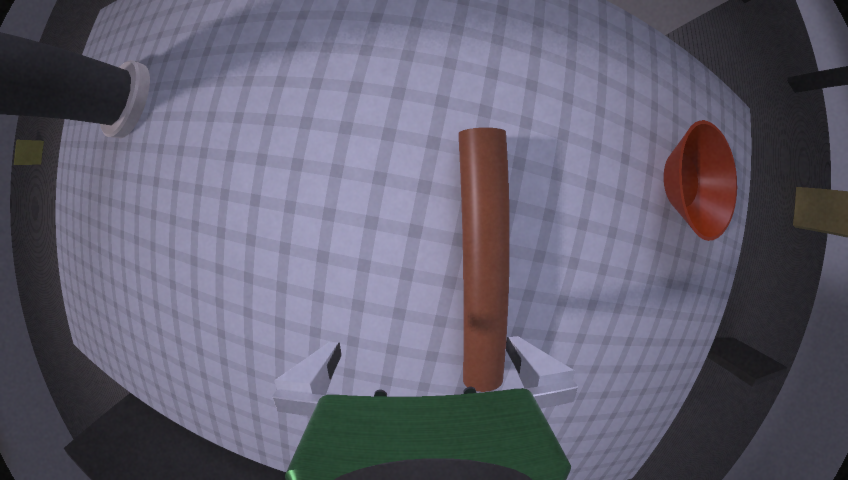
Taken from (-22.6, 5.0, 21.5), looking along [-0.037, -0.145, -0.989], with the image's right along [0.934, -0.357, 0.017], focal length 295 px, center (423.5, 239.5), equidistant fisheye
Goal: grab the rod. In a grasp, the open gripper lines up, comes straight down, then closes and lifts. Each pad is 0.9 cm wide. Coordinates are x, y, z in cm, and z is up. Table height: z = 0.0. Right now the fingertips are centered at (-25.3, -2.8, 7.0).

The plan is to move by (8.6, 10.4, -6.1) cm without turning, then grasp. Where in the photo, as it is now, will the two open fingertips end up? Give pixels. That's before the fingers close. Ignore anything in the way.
(417, 134) and (543, 137)

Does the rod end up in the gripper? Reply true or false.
true
